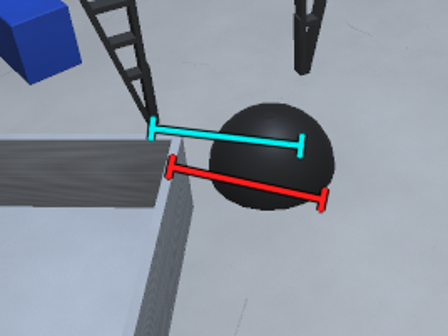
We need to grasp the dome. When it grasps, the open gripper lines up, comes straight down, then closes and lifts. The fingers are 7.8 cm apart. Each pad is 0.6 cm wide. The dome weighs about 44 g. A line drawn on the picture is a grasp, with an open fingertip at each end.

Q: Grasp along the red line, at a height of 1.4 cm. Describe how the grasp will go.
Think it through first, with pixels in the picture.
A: Open fingertips: (170, 166) and (322, 199)
Way in: clear.
The fingers overlap it by 0.4 cm from their tips.
They only catch its edge, so the first finger pushes it aside.
Answer: A finger catches its edge, and pushes it aside.
